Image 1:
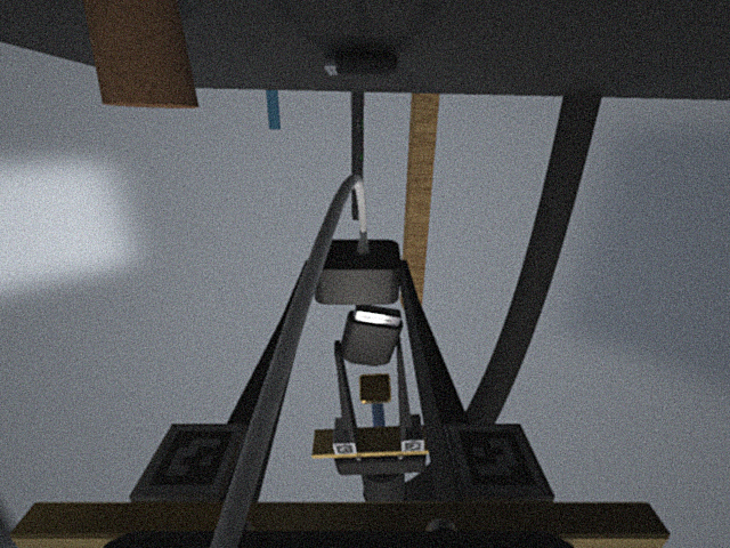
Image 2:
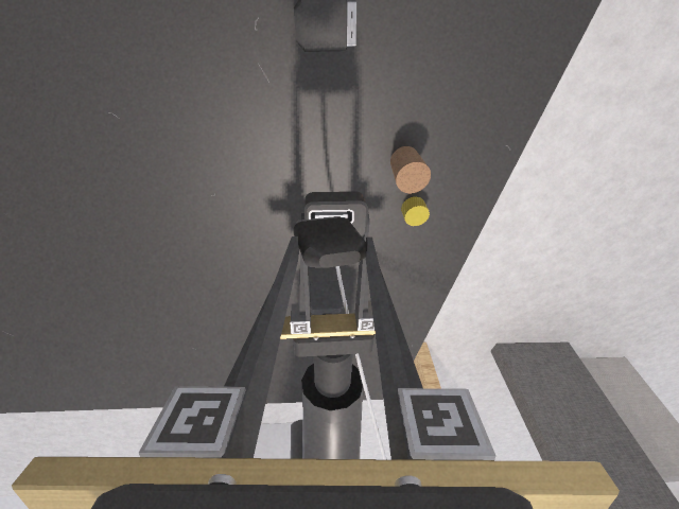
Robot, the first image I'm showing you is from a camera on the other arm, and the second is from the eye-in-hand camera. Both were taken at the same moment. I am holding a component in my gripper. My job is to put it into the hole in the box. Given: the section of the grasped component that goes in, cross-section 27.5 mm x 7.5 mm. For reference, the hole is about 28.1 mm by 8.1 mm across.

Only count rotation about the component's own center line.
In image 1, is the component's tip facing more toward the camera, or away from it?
Toward

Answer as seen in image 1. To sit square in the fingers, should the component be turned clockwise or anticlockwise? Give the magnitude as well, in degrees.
0°
